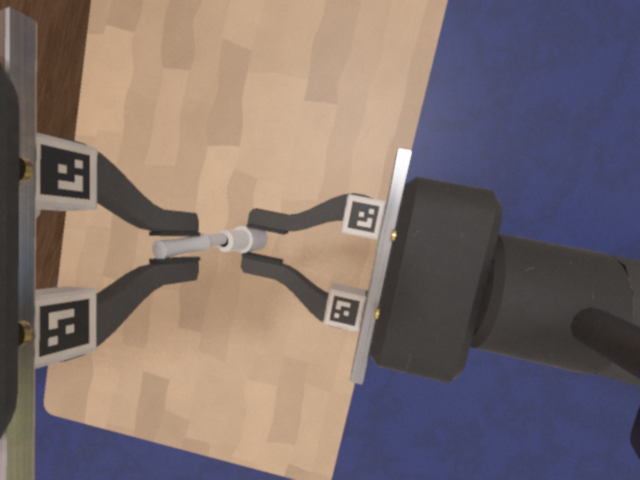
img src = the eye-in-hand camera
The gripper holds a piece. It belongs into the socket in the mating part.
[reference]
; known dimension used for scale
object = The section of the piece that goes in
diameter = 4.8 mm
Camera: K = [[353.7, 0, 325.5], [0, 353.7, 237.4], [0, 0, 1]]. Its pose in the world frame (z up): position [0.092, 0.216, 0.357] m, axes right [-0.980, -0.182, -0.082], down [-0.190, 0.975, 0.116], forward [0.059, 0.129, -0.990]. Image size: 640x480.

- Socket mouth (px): (223, 241)
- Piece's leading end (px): (222, 238)
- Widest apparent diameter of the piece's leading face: 11 px
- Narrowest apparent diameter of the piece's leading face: 8 px
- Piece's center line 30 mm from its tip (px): (166, 248)
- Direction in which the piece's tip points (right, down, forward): [0.42, -0.12, 0.90]
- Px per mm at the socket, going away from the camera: 1.8
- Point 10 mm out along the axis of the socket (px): (207, 242)
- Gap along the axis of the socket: 0.3 mm
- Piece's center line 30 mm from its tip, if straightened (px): (168, 242)
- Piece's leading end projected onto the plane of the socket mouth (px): (223, 238)

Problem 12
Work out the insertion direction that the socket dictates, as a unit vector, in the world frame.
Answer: [-0.31, 0.00, -0.95]

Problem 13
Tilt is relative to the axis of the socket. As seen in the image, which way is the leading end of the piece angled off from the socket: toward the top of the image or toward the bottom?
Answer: top

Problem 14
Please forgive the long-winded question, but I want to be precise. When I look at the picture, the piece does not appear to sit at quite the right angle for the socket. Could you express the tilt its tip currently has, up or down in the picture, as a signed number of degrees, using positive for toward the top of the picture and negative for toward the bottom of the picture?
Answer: +4°

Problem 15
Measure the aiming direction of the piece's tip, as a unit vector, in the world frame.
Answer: [-0.33, -0.08, -0.94]

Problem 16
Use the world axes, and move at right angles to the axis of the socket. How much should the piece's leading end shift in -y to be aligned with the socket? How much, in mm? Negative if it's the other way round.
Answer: -1.1
